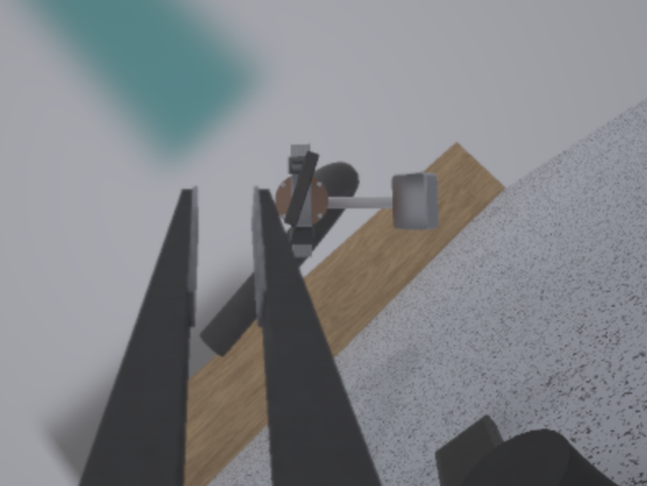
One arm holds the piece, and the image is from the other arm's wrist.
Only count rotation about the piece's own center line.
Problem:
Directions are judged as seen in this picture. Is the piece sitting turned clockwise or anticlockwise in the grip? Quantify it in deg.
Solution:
19.0° clockwise
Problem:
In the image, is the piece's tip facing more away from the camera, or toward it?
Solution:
Toward
